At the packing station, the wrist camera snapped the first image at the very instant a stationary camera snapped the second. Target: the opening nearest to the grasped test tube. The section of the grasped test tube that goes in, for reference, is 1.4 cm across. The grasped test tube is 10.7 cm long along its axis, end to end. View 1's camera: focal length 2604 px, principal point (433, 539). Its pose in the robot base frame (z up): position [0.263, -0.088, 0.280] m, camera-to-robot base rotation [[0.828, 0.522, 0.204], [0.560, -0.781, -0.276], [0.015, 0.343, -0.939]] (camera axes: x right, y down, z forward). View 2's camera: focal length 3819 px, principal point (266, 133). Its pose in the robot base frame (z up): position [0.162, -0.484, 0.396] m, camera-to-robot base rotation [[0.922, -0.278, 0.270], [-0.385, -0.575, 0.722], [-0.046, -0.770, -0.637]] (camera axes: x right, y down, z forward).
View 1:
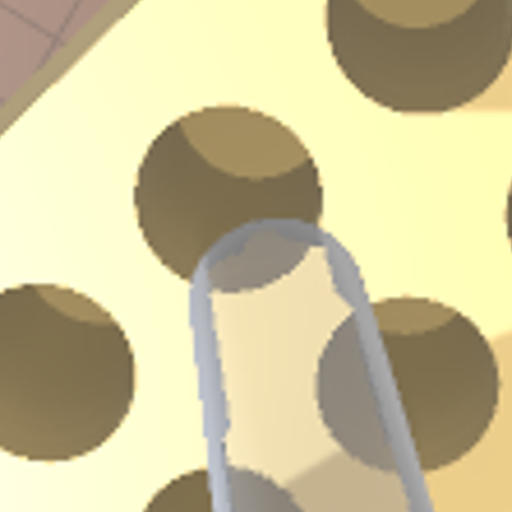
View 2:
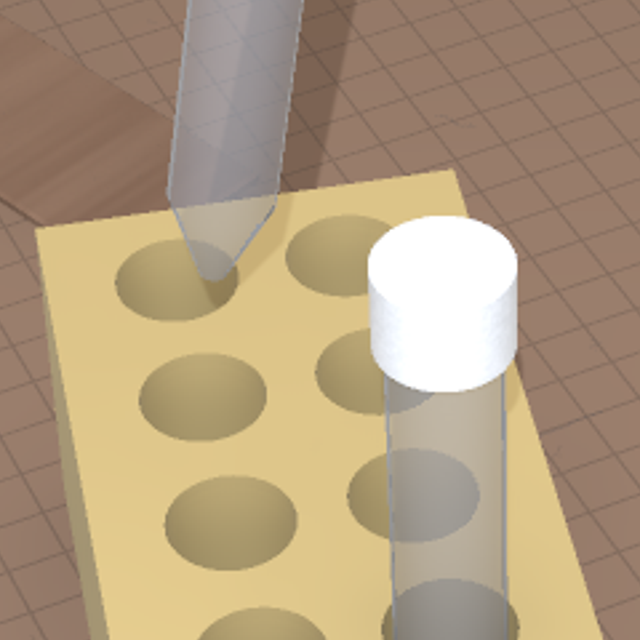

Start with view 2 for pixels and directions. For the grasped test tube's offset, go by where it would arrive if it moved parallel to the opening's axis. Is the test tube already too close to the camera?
No
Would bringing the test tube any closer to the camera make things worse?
No
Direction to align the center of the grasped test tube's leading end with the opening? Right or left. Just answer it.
Left
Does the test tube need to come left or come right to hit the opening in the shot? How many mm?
Left, 2.4 mm
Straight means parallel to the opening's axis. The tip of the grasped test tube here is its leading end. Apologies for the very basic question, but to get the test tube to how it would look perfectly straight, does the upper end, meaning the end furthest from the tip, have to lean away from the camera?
No
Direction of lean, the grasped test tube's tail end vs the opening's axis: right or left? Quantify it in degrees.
Right, 8.6 deg
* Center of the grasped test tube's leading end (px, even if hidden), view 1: (265, 249)
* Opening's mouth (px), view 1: (228, 200)
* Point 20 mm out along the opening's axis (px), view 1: (214, 254)
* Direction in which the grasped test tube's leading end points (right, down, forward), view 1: [-0.13, -0.43, 0.89]
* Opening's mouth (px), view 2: (203, 396)
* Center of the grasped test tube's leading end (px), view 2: (212, 272)
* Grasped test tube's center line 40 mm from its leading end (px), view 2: (243, 21)
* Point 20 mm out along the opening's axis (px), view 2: (194, 283)
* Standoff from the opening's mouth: 18.6 mm
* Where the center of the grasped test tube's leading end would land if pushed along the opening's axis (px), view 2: (220, 377)
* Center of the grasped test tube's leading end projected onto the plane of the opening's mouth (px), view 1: (275, 199)
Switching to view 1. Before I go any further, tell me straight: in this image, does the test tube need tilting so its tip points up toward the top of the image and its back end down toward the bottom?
No
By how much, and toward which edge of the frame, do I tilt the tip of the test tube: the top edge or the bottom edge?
5.8° toward the bottom edge
